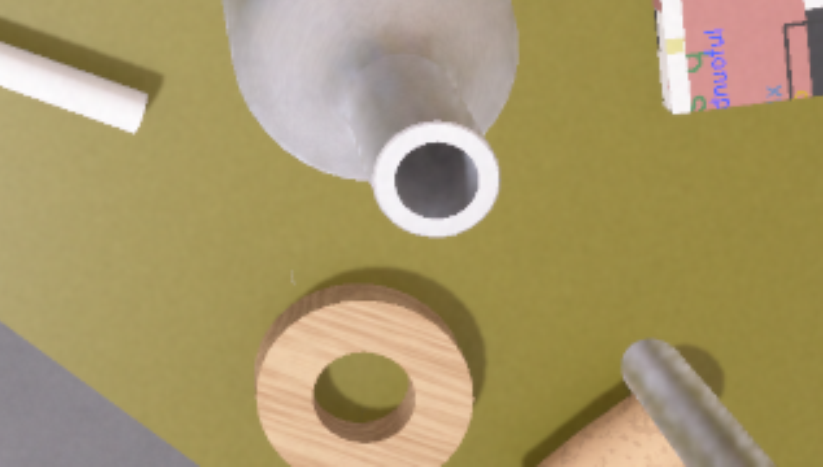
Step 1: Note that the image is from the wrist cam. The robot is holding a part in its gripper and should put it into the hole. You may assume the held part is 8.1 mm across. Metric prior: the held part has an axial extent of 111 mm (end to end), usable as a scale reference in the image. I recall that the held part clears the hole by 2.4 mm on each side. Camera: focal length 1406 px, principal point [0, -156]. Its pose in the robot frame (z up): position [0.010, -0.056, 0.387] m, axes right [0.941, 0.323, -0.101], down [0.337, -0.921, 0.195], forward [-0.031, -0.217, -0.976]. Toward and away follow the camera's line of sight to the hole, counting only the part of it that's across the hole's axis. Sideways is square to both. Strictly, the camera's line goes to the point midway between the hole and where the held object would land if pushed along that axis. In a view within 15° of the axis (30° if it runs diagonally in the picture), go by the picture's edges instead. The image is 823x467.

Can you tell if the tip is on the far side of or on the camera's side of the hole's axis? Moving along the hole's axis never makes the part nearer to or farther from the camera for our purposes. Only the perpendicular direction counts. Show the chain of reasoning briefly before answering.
Tip at [652, 368], hole at [436, 180]
Gap along the axis ≈ 29.9 mm
Pushed straight in, it lands at [585, 261]
Its miss has a component of 135.6 px away from the camera
Scale that way ≈ 6.07 px/mm
Offset = 135.6 / 6.07 = 22.3 mm
Answer: far side
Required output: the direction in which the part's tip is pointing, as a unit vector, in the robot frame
[0.15, -0.17, -0.97]
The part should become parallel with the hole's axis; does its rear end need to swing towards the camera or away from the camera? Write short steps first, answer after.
Tip at [652, 368]
20 mm back along its center line: [697, 426]
If it were straight, that would be at [711, 461]
The difference has a component of 34.7 px towards the camera
At about 7.61 px/mm, that's 34.7 / 7.61 = 4.6 mm
Its rear end leans asin(4.6 / 20) = 13° that way, so its tip points away from the camera
Answer: away
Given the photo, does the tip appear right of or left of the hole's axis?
right
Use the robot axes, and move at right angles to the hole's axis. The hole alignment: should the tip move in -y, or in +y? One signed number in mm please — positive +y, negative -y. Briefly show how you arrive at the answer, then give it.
Move right ≈ -13.9 mm, along [0.65, 0.76, 0.00]
Move away from the camera ≈ -22.3 mm, along [0.76, -0.65, 0.00]
y: -13.9 × 0.76 + -22.3 × -0.65 = 3.9 mm
Answer: 3.9
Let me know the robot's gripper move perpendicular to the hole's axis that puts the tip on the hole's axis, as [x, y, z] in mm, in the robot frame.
[-26.0, 4.1, 0.0]
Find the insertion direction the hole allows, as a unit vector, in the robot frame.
[0.00, 0.00, -1.00]
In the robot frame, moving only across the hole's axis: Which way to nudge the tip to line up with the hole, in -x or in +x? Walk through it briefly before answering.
Move right ≈ -13.9 mm, along [0.65, 0.76, 0.00]
Move away from the camera ≈ -22.3 mm, along [0.76, -0.65, 0.00]
x: -13.9 × 0.65 + -22.3 × 0.76 = -26.0 mm
Answer: -x
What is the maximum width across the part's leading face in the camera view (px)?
65 px
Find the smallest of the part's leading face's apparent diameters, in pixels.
59 px
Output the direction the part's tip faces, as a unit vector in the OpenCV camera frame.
[0.19, 0.02, 0.98]
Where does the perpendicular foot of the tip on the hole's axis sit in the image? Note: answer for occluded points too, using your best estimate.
[481, 275]
